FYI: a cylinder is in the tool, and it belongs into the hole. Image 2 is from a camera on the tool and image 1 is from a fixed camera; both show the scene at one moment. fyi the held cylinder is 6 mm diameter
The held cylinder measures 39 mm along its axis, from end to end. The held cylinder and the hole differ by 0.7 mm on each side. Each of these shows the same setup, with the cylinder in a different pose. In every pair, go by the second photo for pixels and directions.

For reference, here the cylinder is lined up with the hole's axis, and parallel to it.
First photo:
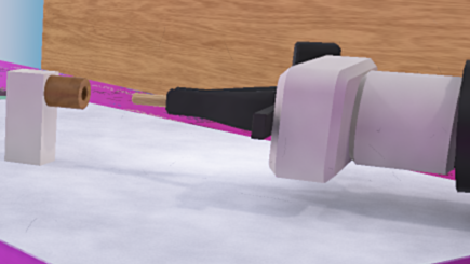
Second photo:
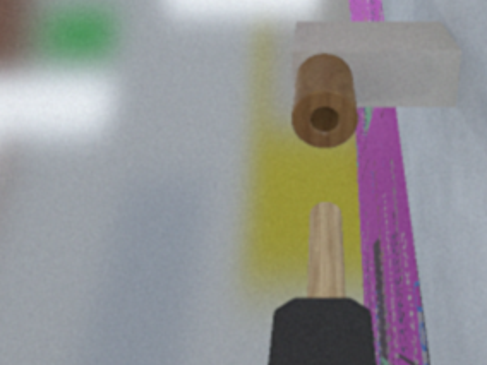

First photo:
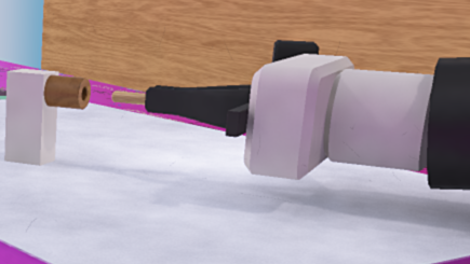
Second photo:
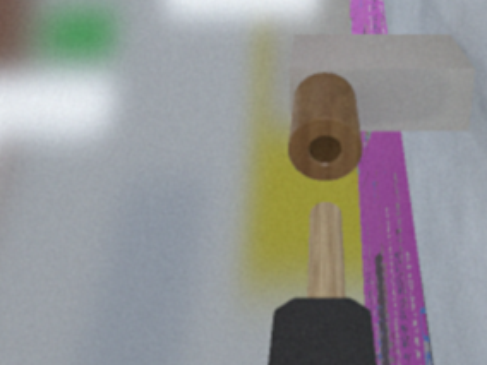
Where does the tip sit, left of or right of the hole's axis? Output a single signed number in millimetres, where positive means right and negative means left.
0.0
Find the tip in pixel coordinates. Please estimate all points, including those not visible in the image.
[325, 211]
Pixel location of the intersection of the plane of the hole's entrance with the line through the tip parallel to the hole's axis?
[325, 151]

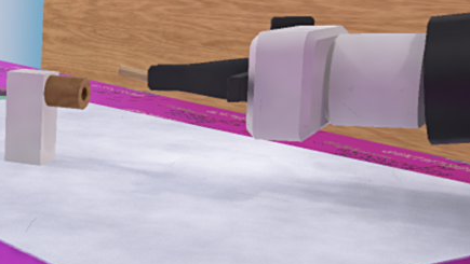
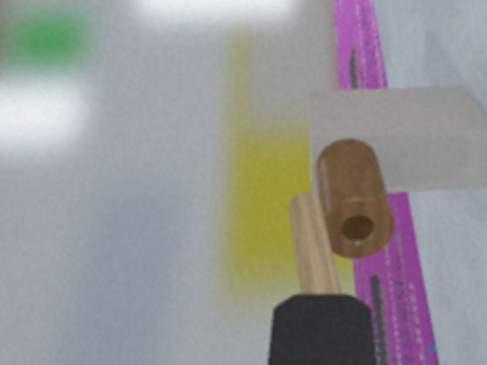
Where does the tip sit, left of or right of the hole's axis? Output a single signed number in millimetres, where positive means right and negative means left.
-10.6
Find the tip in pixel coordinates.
[303, 200]
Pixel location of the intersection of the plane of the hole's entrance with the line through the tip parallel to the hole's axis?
[302, 158]

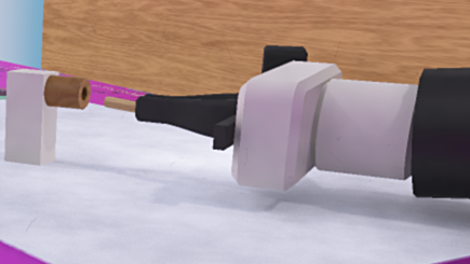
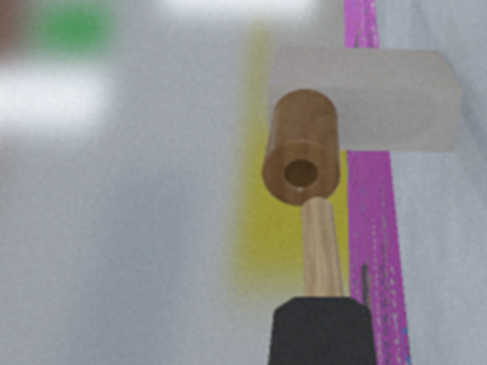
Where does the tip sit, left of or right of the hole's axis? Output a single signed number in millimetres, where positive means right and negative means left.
+3.4
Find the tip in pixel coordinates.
[316, 206]
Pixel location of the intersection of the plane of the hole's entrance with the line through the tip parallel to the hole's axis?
[317, 164]

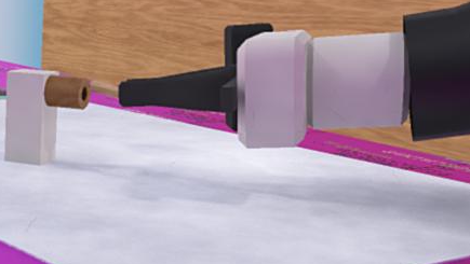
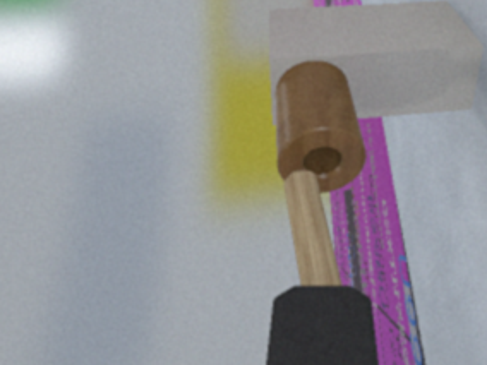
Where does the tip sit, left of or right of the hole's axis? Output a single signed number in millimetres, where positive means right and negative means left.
-4.6
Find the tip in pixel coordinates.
[299, 176]
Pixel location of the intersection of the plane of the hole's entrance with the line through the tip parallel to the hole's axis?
[298, 161]
